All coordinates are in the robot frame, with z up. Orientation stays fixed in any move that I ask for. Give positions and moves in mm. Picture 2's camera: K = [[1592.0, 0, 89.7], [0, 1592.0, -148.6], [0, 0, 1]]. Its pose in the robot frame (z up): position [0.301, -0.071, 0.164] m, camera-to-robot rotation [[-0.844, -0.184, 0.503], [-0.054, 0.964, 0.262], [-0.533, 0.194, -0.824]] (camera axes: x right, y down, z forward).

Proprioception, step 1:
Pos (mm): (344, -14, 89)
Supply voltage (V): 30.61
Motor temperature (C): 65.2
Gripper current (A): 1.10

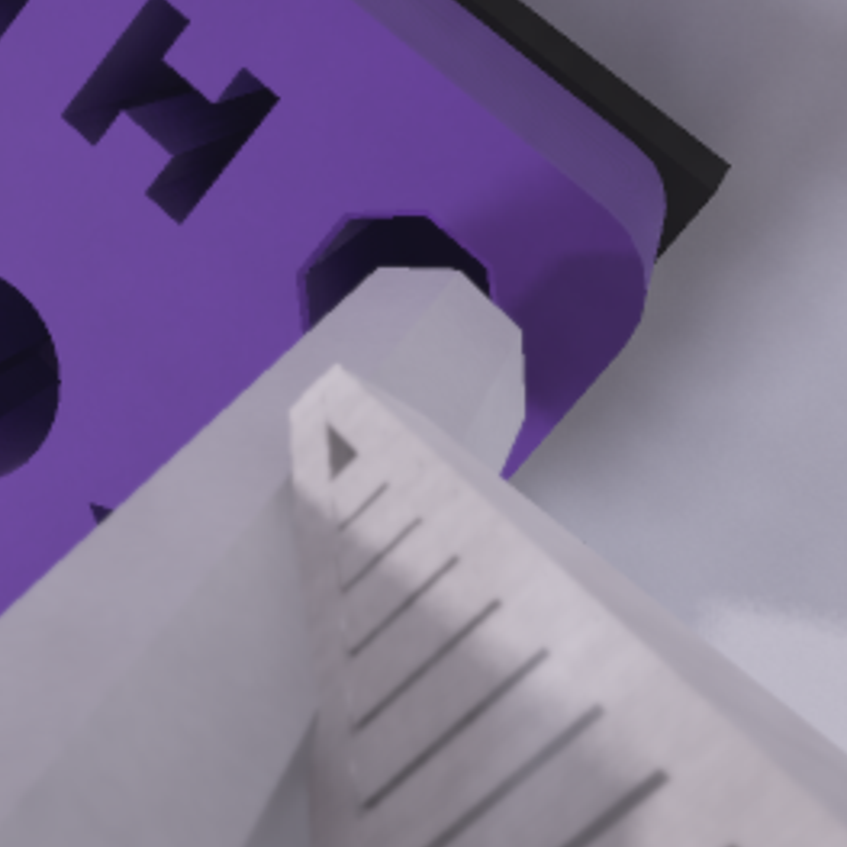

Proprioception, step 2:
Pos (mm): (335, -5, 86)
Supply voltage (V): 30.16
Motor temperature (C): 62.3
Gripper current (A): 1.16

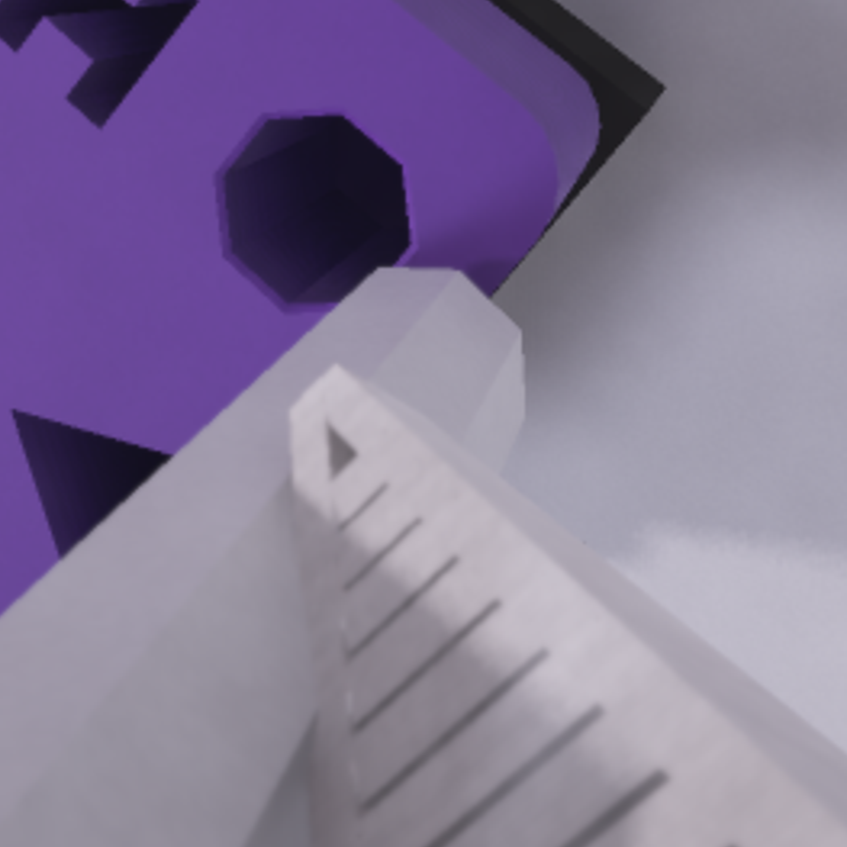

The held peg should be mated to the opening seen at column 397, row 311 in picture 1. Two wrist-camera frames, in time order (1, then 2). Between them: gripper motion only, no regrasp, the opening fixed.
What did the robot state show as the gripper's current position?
(335, -5, 86)

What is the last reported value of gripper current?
1.16 A

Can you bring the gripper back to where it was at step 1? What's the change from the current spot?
(9, -9, 3)

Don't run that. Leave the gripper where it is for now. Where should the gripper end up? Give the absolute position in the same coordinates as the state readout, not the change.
(335, -5, 86)
